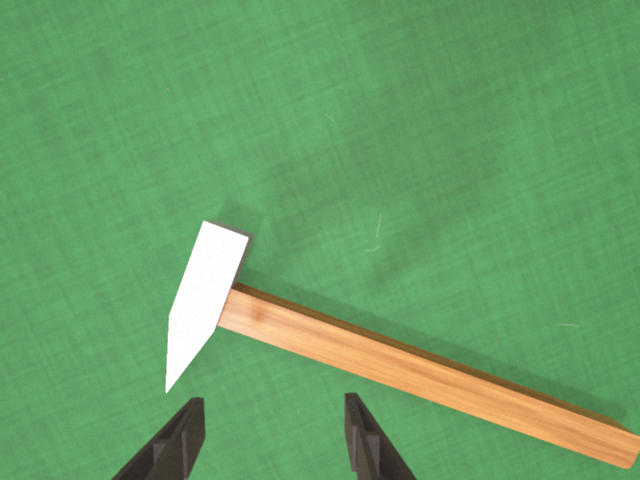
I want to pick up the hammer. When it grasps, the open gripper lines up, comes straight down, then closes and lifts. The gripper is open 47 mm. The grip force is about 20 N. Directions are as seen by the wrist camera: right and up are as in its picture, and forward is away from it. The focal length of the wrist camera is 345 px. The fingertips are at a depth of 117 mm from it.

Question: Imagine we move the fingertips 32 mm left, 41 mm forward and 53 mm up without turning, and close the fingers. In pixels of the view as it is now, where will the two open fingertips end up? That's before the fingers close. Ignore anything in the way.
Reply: [165, 253] and [269, 252]

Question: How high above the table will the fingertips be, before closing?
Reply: 15 mm

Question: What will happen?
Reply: It's held firmly, and lifts cleanly.

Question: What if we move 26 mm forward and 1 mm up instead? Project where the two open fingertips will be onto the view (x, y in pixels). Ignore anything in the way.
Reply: [225, 383] and [340, 379]

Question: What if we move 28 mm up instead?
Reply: [205, 333] and [344, 329]

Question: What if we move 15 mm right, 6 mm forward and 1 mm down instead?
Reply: [251, 412] and [383, 408]
